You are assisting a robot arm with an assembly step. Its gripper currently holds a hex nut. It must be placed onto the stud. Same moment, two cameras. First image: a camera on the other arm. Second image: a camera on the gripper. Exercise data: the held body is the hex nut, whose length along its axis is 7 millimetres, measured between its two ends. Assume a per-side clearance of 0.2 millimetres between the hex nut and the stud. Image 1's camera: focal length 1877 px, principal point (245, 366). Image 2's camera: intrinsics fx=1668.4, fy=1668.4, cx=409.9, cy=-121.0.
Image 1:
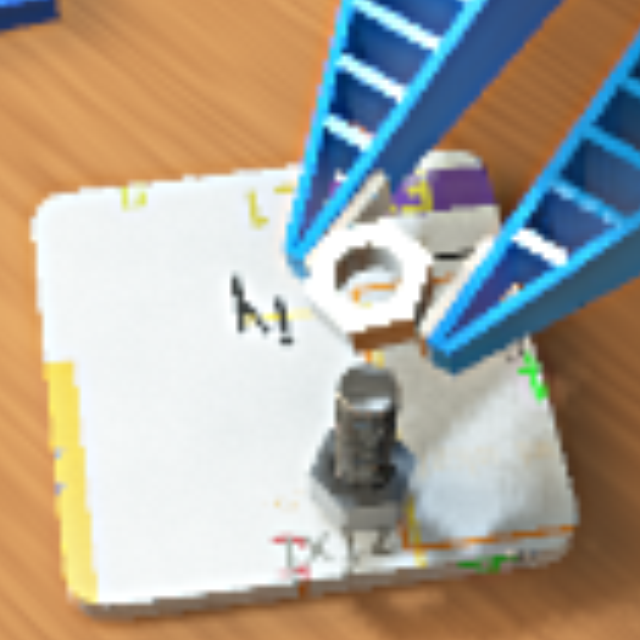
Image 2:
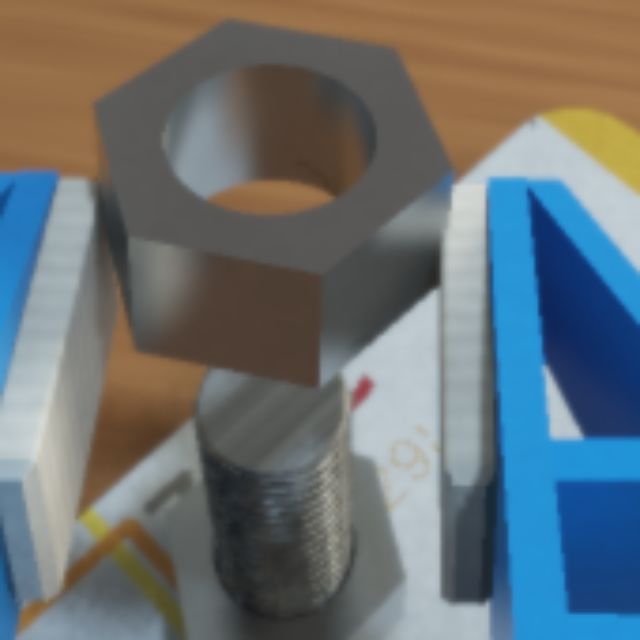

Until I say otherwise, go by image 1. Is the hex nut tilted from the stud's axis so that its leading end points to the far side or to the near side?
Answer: far side
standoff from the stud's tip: 16.9 mm

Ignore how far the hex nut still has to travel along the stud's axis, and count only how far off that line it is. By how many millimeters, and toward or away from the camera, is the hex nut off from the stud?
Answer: 1.3 mm away from the camera.

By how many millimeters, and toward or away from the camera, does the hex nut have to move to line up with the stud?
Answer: 1.3 mm toward the camera.
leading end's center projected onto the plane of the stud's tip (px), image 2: (282, 424)
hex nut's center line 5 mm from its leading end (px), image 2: (270, 168)
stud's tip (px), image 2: (272, 401)
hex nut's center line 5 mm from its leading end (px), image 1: (369, 282)
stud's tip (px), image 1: (368, 387)
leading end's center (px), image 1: (374, 301)
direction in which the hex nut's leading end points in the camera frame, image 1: [0.18, 0.41, 0.89]
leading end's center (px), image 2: (270, 253)

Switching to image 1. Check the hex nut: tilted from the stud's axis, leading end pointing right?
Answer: yes

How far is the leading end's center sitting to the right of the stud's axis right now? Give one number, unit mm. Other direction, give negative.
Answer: 0.2
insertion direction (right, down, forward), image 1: [0.02, 0.55, 0.83]
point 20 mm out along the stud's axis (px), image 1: (373, 294)
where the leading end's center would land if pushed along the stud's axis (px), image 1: (369, 379)
